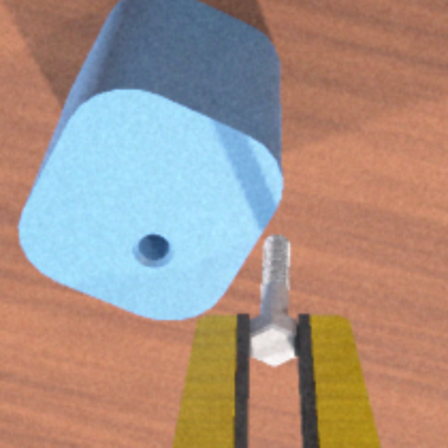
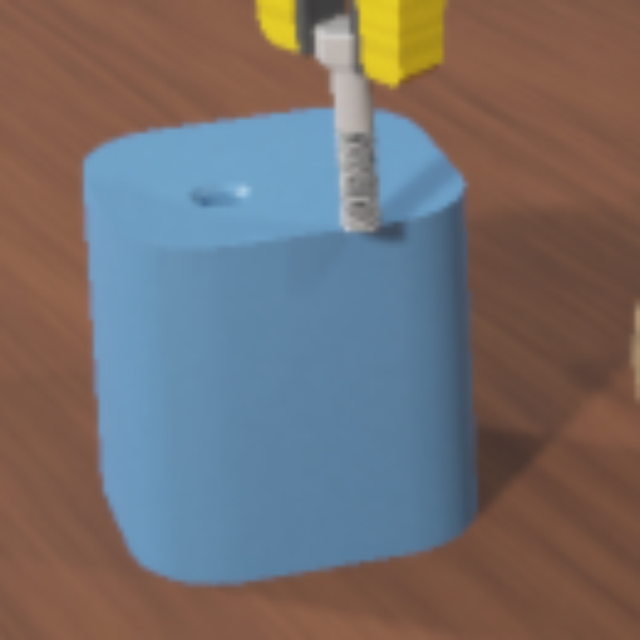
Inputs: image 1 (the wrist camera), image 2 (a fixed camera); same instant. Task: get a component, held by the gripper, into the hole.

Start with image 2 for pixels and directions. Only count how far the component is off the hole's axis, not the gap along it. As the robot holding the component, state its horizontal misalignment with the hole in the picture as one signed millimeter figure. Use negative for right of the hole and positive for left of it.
-17.8 mm
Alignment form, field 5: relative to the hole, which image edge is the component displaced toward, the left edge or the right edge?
Right edge
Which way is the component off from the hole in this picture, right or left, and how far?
Right, 17.8 mm
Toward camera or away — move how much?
15.9 mm away from the camera.
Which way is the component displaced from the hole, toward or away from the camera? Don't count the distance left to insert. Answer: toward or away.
toward
